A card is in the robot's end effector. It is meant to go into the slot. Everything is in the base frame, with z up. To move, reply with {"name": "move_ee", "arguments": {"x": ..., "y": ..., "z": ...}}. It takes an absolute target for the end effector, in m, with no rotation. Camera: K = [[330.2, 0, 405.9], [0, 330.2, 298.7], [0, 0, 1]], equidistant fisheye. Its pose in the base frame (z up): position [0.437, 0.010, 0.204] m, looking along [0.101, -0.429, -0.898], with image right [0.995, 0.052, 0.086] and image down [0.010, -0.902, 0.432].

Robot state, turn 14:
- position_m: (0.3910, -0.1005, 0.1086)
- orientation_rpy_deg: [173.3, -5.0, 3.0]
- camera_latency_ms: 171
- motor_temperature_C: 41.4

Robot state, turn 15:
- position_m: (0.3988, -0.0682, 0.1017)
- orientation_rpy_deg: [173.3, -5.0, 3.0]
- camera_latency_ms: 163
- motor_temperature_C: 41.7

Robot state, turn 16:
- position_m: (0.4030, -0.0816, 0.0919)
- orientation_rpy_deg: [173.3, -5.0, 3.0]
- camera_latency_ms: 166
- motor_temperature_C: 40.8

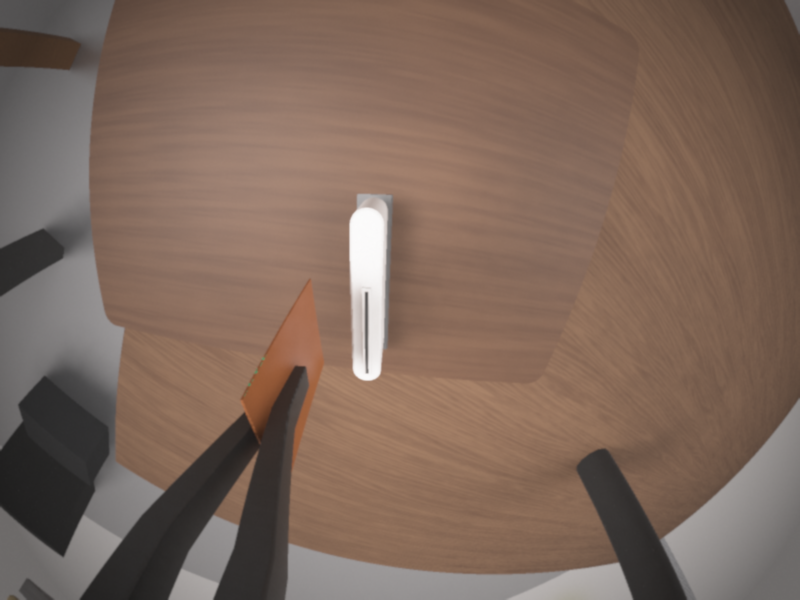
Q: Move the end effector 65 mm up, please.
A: {"name": "move_ee", "arguments": {"x": 0.4030, "y": -0.0816, "z": 0.1569}}
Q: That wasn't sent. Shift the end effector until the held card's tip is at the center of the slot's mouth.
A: {"name": "move_ee", "arguments": {"x": 0.4300, "y": -0.0920, "z": 0.0867}}
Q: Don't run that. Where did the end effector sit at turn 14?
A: (0.3910, -0.1005, 0.1086)
